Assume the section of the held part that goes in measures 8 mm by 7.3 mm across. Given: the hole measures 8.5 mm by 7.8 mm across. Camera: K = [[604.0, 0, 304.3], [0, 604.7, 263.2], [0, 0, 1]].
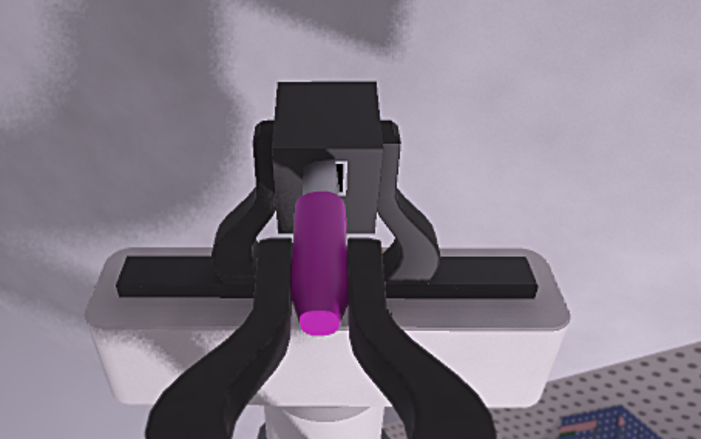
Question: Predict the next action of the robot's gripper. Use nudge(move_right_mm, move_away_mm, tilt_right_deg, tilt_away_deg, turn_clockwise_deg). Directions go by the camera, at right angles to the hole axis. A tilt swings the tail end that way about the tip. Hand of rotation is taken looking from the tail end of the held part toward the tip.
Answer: nudge(1.1, 1.6, 0, 0, 6)

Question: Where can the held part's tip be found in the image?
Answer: (321, 173)

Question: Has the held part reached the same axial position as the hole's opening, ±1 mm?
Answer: Yes

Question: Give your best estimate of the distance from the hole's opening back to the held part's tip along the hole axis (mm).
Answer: 0 mm

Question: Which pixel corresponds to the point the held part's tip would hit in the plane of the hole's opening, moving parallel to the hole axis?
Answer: (321, 173)

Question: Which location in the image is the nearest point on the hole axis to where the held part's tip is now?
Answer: (326, 179)
